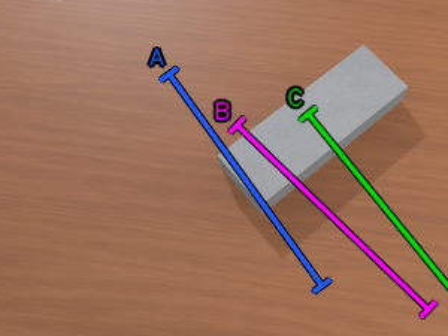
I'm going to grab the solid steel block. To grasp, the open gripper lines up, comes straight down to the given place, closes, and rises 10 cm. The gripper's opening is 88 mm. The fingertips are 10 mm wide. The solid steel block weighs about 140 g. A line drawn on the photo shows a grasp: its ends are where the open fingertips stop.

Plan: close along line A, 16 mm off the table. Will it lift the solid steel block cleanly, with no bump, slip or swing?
No.
